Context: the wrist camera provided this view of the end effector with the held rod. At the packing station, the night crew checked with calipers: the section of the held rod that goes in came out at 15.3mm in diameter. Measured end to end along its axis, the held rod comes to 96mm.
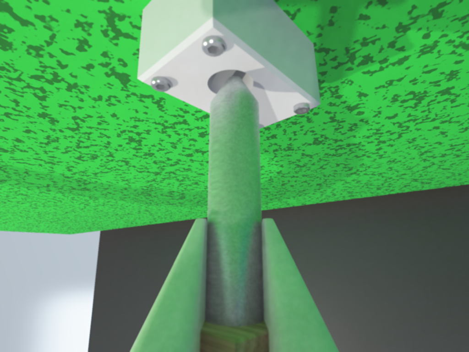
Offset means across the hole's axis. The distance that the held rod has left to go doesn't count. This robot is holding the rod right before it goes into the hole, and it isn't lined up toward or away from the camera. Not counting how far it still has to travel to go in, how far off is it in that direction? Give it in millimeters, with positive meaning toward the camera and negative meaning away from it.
+4 mm
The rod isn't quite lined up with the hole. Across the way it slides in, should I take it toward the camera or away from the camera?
away
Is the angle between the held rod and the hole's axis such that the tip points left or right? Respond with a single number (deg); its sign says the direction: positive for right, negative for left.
1
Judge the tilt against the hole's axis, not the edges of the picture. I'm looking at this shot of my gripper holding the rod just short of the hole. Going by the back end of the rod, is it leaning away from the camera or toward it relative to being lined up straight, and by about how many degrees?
Away from the camera, 2°
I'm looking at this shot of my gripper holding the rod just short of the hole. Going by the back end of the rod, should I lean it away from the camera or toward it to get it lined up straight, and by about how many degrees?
Toward the camera, 2°
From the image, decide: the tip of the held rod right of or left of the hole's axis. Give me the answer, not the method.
Right
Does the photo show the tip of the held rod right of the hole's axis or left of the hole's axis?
Right
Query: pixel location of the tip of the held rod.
[234, 80]
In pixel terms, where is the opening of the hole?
[230, 84]
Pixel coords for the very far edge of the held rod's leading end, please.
[234, 84]
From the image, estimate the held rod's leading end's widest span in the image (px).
14
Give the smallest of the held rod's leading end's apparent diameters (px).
8
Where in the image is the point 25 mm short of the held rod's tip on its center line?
[234, 153]
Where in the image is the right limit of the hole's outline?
[253, 83]
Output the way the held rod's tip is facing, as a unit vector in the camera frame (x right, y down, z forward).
[0.00, -0.97, 0.25]
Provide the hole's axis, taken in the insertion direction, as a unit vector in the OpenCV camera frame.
[-0.02, -0.96, 0.28]
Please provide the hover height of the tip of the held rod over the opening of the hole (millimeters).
1
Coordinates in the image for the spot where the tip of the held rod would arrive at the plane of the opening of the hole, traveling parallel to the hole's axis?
[234, 77]
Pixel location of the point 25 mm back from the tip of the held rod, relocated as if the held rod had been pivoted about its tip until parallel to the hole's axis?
[236, 153]
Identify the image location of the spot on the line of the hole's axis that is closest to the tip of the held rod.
[230, 87]
